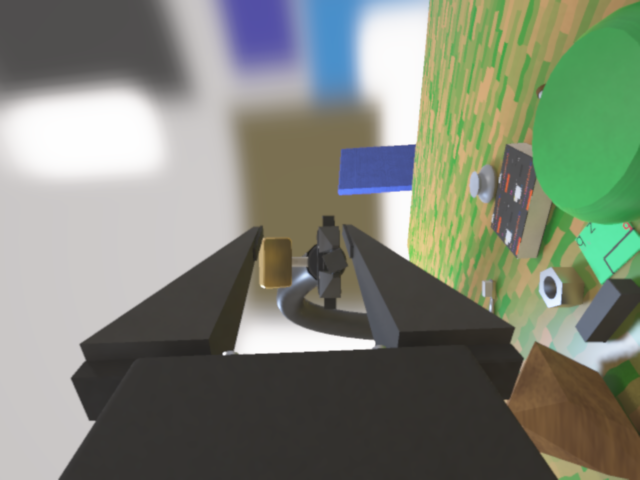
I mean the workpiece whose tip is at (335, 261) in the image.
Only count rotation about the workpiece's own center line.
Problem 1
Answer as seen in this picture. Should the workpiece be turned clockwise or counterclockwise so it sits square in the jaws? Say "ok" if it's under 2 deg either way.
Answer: Clockwise
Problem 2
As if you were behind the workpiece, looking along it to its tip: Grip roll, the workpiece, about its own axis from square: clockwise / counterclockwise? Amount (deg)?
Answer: Clockwise, 23 deg
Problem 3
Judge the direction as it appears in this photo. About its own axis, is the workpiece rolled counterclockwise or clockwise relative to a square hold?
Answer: Counterclockwise
